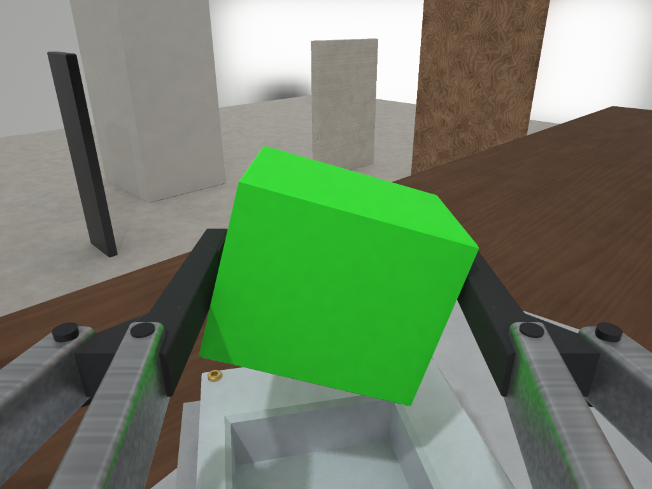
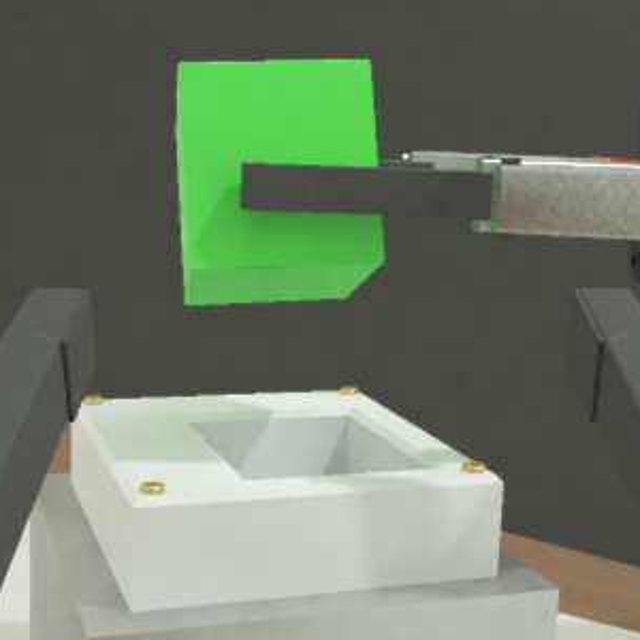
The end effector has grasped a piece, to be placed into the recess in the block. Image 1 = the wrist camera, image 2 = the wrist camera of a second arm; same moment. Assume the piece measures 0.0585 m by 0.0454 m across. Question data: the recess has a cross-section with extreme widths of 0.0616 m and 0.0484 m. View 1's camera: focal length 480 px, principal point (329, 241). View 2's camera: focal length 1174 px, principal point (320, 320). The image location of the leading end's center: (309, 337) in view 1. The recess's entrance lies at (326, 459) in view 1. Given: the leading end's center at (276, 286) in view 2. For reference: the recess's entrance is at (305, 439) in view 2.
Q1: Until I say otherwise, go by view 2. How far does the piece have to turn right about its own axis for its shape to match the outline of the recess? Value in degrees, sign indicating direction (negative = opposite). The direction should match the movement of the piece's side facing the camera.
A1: 11.8
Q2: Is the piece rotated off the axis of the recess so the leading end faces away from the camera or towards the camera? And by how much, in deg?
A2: 15.8° towards
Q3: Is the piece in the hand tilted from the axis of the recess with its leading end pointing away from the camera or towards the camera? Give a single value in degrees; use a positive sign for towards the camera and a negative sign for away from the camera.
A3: 15.8
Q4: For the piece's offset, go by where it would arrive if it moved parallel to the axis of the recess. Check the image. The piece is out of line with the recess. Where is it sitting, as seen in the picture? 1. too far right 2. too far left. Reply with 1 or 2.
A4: 2
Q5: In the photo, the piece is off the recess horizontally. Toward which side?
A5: The left side
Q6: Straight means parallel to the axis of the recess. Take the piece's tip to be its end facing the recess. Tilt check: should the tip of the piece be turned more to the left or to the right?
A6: left
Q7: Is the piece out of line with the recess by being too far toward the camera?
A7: Yes
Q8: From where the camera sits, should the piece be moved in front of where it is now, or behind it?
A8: behind
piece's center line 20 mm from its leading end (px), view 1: (327, 281)
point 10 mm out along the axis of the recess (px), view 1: (326, 436)
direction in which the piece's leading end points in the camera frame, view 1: [-0.28, 0.90, 0.34]
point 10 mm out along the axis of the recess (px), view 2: (306, 402)
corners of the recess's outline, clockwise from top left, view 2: (189, 415), (349, 408), (436, 466), (249, 477)
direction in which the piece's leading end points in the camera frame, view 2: [0.06, 0.99, -0.11]
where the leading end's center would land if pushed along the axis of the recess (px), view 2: (270, 444)
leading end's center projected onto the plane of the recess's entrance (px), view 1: (311, 435)
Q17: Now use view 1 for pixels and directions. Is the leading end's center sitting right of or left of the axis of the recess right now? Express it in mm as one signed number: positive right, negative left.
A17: -5.1
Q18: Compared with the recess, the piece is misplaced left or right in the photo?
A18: Left
